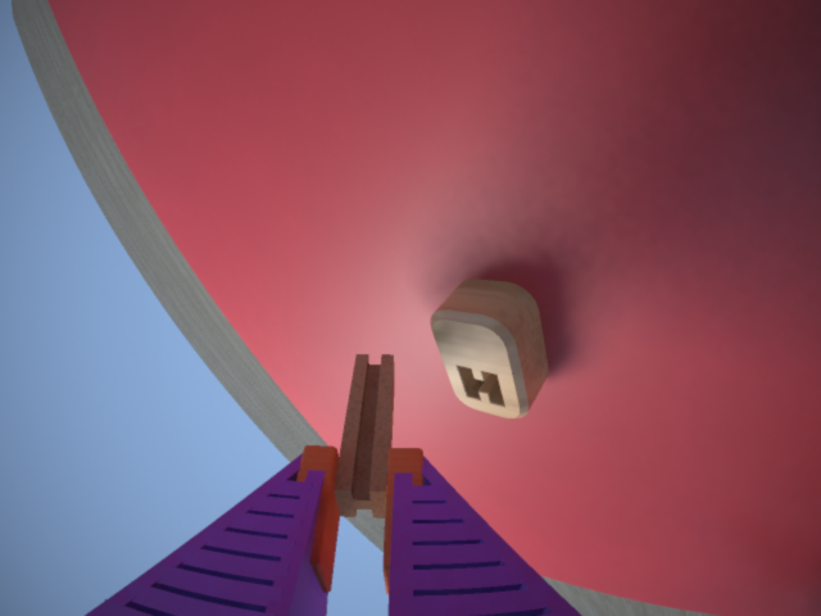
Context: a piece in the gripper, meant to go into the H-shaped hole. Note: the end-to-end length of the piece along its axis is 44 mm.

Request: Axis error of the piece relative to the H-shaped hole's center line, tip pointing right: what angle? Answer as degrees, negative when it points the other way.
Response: -25
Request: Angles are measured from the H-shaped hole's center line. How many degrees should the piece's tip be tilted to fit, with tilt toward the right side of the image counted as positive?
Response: 25°
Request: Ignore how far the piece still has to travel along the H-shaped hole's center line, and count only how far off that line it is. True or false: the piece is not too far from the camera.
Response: False
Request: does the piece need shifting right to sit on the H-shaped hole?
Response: yes
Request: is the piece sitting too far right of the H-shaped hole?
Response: no
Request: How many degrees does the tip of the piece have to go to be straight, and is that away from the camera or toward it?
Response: 29°, toward the camera
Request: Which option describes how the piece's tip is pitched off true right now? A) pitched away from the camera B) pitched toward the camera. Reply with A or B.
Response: A
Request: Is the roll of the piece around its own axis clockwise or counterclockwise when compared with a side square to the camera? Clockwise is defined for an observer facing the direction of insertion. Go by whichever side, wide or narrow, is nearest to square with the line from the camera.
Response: counterclockwise
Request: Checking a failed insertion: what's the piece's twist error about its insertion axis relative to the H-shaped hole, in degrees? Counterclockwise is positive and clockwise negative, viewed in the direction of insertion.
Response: -18°
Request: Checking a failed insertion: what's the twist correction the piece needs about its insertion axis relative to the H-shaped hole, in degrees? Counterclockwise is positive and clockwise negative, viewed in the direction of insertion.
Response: 18°
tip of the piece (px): [375, 369]
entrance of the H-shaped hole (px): [481, 386]
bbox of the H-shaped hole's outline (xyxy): [458, 366, 503, 405]
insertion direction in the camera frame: [0.57, -0.59, 0.57]
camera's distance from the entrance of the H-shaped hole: 10.0 cm
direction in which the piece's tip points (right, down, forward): [0.00, -0.51, 0.86]
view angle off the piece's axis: 39 degrees
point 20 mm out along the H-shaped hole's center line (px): [434, 450]
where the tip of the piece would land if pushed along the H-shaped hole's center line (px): [385, 359]
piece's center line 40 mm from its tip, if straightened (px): [274, 476]
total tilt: 38 degrees
